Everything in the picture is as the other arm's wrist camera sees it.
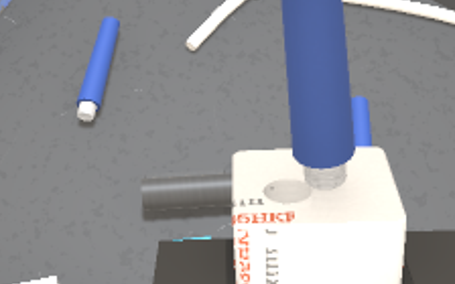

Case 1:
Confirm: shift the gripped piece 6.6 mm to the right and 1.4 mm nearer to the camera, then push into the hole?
Not yet. That move goes the wrong way. Tilt the gripped piece's tail end 4.3 degrees to the right and 7.0 degrees further from the camera, pivoting on its tip. Move the gripped piece 6.6 mm to the left and 1.4 mm nearer to the camera. Then guide it straight in.
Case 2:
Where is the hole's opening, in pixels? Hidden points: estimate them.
(287, 191)
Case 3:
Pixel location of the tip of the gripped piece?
(325, 177)
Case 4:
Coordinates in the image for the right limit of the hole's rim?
(311, 191)
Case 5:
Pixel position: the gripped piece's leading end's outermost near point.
(326, 190)
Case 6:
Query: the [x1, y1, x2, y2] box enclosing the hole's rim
[263, 179, 311, 203]
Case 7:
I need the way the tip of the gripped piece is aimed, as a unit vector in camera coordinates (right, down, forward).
[0.11, 0.76, 0.64]
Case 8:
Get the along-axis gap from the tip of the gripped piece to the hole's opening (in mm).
1.9
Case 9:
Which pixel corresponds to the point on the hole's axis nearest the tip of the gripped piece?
(287, 181)
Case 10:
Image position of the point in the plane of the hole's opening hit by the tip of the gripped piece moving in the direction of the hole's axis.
(325, 187)
